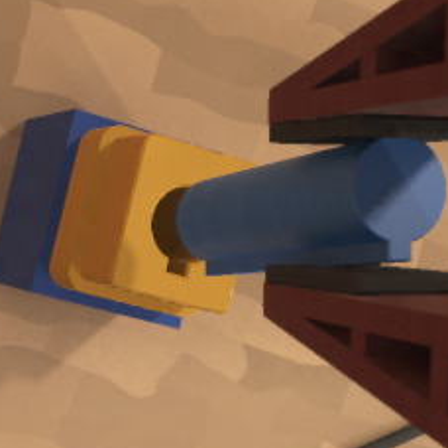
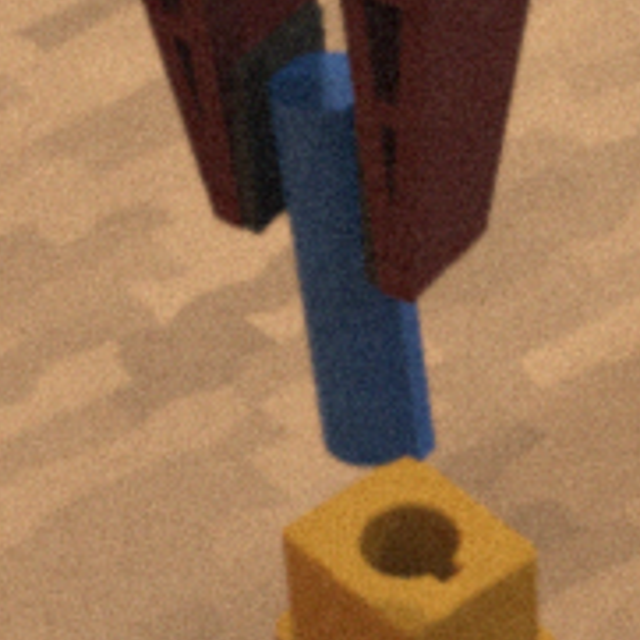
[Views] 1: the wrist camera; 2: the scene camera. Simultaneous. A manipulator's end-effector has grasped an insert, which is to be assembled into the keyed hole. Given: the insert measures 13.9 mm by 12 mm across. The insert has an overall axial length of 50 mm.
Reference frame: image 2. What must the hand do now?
Swing the insert's tail end 3° to the right and 4° nearer to the camera, pivoting on its leading end. Turn it 14° clockwise, as seen from its tail end. Move the insert 3 mm to the right and 2 mm further from the camera. Then guide it straight in.

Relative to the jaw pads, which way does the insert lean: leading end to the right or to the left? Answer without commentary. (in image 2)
Right
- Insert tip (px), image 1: (213, 220)
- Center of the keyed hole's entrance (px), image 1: (188, 225)
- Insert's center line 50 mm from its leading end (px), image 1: (399, 188)
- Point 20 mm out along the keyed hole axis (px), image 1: (237, 227)
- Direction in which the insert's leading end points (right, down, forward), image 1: [-0.35, -0.04, 0.94]
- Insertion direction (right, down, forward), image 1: [-0.32, -0.13, 0.94]
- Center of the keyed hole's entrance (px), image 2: (408, 539)
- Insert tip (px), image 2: (373, 435)
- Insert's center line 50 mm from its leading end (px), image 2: (323, 82)
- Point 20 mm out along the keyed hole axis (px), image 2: (400, 420)
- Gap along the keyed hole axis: 20 mm
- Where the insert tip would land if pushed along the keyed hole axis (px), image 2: (383, 556)
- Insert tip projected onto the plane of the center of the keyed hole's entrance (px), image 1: (165, 218)
